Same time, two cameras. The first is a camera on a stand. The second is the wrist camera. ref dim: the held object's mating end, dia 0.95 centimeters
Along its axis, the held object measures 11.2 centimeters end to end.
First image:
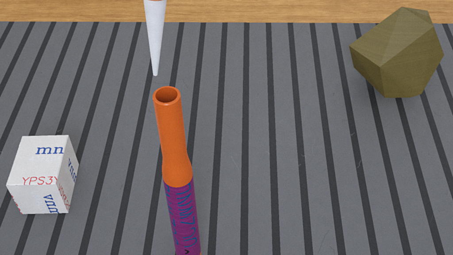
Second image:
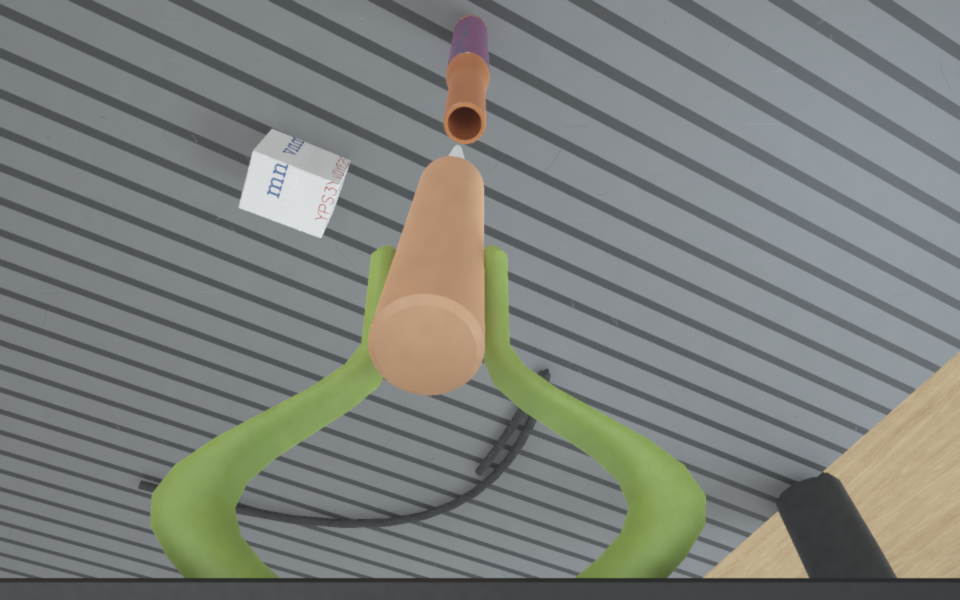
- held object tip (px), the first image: (155, 74)
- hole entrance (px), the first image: (166, 94)
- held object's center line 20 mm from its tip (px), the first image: (155, 35)
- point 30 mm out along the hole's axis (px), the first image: (158, 41)
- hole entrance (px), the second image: (464, 123)
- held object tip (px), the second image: (457, 148)
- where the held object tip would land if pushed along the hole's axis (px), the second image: (459, 134)
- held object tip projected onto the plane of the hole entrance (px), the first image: (158, 94)
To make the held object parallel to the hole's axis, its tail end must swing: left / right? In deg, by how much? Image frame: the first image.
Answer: 7 degrees left
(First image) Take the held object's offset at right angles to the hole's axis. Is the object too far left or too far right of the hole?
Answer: left
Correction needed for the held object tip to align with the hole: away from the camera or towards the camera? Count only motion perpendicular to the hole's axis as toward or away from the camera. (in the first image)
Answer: towards
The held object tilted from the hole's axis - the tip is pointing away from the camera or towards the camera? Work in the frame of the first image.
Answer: towards
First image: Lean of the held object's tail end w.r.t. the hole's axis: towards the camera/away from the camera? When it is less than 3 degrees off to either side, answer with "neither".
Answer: neither
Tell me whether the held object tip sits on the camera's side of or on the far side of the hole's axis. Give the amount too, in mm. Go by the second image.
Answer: 3.3 mm to the far side
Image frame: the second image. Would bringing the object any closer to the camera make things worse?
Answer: No
